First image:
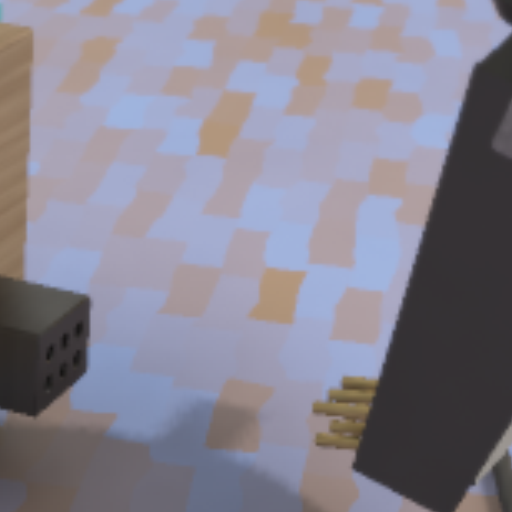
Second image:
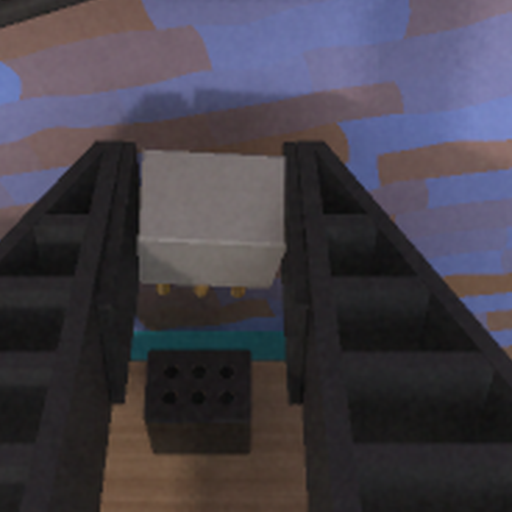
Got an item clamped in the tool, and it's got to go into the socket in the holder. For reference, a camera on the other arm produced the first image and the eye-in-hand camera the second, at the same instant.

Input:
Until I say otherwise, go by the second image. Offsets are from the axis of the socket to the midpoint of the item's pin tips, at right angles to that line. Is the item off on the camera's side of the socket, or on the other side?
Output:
the camera's side
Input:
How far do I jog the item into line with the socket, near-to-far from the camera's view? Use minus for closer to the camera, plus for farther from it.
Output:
+2.8 mm
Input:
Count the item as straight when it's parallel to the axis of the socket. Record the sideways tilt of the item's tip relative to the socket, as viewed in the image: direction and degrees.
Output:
Left, 4°
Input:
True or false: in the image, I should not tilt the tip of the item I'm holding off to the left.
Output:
True
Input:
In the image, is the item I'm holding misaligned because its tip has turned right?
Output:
No
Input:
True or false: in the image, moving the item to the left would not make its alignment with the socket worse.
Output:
True
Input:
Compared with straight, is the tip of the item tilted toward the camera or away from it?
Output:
The tip is tilted 11° away from the camera.
